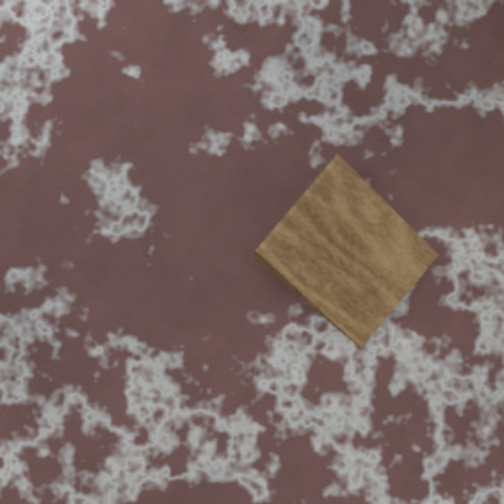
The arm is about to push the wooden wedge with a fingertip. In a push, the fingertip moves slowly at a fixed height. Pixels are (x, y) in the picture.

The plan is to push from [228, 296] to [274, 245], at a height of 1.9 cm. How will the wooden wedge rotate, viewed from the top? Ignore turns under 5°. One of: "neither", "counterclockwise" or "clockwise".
clockwise
